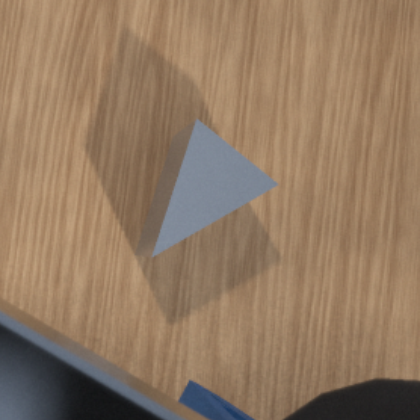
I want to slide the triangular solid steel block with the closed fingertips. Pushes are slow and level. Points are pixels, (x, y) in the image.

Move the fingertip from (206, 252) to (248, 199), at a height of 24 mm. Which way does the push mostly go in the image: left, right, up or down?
up

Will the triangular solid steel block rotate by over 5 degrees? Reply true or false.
true
